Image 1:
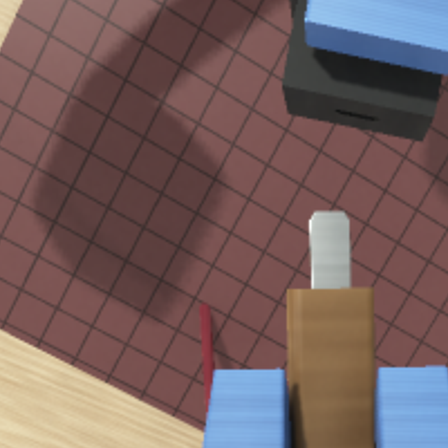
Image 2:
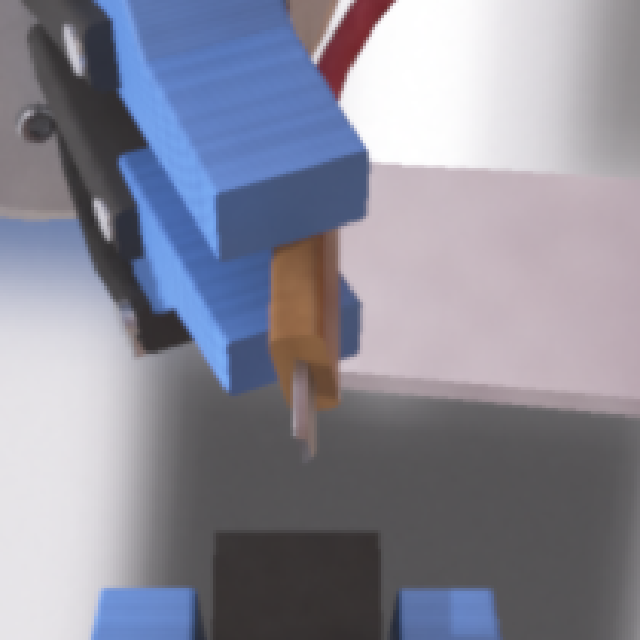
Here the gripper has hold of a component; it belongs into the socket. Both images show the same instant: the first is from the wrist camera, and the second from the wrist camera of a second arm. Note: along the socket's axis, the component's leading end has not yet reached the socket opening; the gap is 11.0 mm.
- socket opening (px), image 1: (356, 115)
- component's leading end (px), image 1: (328, 211)
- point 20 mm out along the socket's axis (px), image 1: (323, 291)
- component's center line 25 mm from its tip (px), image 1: (332, 429)
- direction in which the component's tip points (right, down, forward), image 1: [-0.01, -0.99, -0.11]
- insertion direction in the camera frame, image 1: [0.19, -0.98, -0.09]
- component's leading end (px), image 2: (304, 450)
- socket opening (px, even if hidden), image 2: (297, 571)
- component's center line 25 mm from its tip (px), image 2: (307, 250)
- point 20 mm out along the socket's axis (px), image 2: (297, 366)
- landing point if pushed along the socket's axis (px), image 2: (305, 566)
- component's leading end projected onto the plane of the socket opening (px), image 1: (347, 114)

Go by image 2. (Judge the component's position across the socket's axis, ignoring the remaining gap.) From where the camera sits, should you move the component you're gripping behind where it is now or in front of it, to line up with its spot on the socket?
Behind

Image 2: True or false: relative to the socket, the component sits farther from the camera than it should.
False

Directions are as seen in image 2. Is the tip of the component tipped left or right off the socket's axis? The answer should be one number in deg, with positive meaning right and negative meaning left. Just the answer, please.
-0.8

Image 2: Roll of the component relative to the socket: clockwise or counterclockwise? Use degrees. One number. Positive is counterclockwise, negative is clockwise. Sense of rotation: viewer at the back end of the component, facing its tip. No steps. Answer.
-12.9

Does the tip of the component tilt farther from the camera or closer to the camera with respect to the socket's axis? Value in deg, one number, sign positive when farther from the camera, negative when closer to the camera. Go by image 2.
-11.8

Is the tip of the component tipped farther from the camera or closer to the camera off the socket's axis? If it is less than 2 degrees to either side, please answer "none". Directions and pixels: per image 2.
closer

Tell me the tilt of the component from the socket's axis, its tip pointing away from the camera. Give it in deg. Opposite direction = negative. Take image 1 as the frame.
-0.6
